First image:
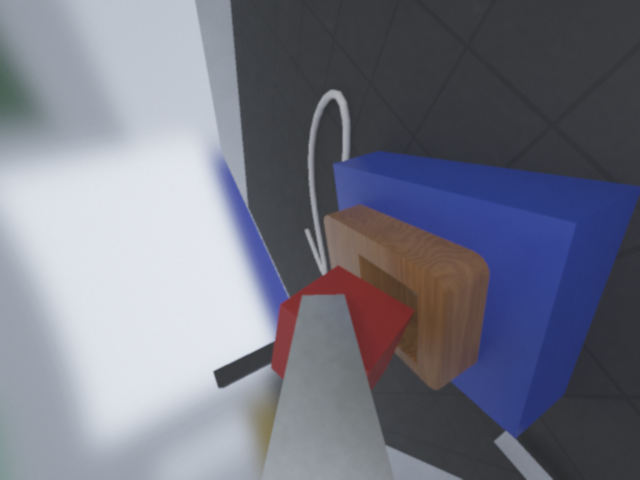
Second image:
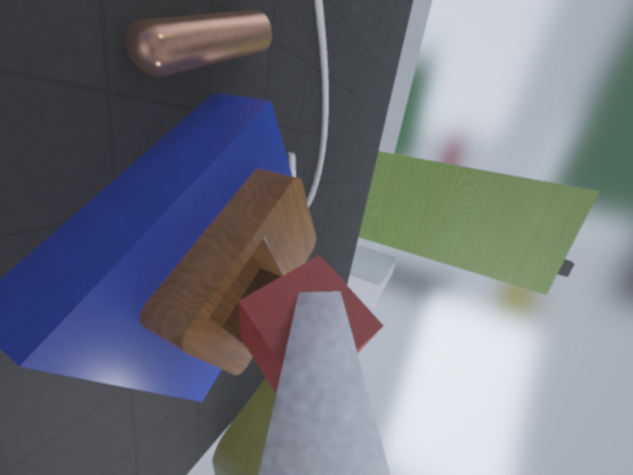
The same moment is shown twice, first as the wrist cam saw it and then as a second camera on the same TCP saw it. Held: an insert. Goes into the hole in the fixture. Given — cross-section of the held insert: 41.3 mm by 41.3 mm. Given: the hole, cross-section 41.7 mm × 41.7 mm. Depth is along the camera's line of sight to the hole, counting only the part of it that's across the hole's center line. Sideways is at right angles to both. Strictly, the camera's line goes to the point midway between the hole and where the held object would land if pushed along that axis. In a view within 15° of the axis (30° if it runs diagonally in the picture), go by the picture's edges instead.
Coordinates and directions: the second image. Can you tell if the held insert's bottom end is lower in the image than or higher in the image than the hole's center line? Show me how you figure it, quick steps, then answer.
Leading end at (278,298), hole at (255,294)
Gap along the axis ≈ 13.1 mm
Pushed straight in, it lands at (256,288)
Its miss has a component of 5.9 px toward the top of the picture
Scale that way ≈ 2.09 px/mm
Offset = 5.9 / 2.09 = 2.8 mm
Answer: higher
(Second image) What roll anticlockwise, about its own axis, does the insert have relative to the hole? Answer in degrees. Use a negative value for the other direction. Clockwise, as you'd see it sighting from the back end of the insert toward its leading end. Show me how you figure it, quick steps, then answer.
Across its leading end, its midline runs from (239,322) to (312,277)
Matched to the hole, that would run from (241,326) to (312,272)
So it's rolled about 16° clockwise
Answer: -16
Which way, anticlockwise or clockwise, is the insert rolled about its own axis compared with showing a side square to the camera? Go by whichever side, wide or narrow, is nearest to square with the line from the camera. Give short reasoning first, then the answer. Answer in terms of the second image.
Across its leading end, its midline runs from (239,322) to (312,277)
Square to the camera, that would run from (242,326) to (312,271)
So it's rolled about 19° clockwise
Answer: clockwise
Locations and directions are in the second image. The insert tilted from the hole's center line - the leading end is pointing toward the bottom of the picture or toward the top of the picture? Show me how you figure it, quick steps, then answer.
Leading end at (278,298)
10 mm back along its center line: (291,314)
If it were straight, that would be at (296,306)
The difference has a component of 10.0 px toward the bottom of the picture
At about 2.23 px/mm, that's 10.0 / 2.23 = 4.5 mm
Its back end leans asin(4.5 / 10) = 27° that way, so its leading end points toward the top of the picture
Answer: up
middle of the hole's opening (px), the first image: (386,306)
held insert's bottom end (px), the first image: (362,317)
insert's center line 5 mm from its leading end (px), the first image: (357,322)
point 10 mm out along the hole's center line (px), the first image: (370,314)
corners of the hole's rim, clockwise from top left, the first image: (359,255), (416,294), (416,362), (365,314)
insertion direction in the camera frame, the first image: [0.88, -0.33, 0.35]
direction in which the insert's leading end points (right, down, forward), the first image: [0.61, -0.31, 0.73]
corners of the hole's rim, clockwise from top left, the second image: (264,238), (285,278), (246,345), (210,318)
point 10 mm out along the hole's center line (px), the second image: (271,301)
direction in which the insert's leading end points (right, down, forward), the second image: [-0.62, -0.67, 0.40]
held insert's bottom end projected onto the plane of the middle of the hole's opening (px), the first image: (383,306)
